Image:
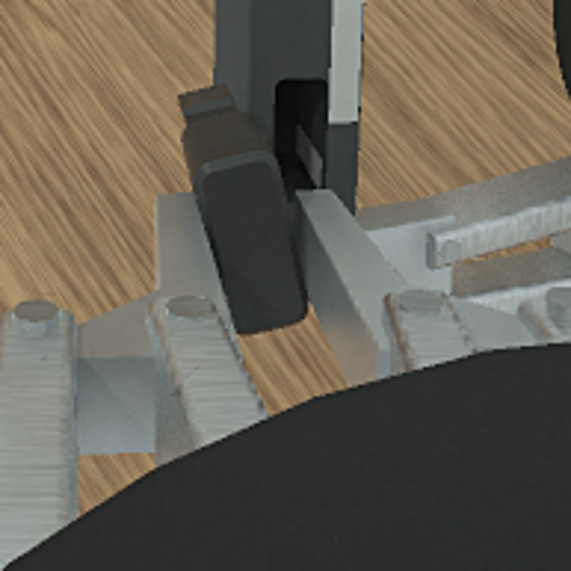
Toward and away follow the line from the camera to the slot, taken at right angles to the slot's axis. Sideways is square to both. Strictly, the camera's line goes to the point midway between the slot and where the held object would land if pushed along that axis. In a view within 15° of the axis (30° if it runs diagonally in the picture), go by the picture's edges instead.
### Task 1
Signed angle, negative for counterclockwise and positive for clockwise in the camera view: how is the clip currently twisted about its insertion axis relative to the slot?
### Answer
-13.3°
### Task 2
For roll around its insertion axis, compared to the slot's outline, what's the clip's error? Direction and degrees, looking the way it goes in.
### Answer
Counterclockwise 13.3°
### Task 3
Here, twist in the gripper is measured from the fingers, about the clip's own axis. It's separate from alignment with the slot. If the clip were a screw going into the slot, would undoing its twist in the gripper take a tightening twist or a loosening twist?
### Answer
It would take a tightening twist of 13.3 degrees.
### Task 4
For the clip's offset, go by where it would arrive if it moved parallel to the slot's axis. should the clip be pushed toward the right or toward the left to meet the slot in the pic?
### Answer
toward the right
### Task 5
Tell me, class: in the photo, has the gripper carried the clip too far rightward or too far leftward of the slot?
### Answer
It has carried it too far leftward.
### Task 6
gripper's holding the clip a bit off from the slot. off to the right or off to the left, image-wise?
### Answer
to the left
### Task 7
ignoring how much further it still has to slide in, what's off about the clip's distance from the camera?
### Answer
it's too close
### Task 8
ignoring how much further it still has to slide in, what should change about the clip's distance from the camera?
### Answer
make it farther
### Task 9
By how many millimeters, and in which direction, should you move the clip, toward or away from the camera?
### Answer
7.8 mm away from the camera
